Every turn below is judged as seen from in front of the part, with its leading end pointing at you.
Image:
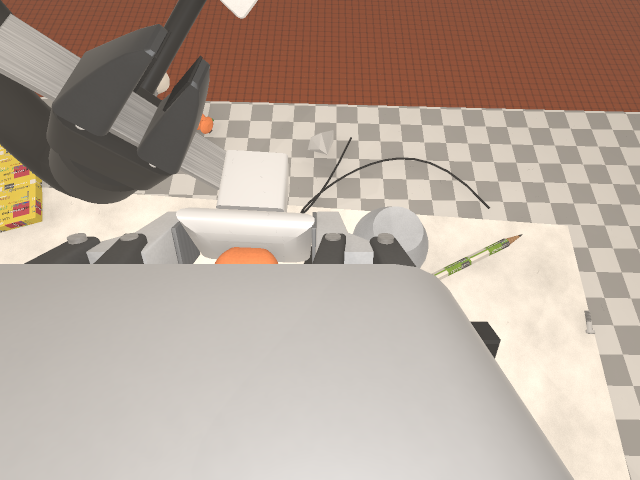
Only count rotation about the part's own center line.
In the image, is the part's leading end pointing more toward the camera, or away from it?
Away

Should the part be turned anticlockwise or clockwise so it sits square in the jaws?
Clockwise
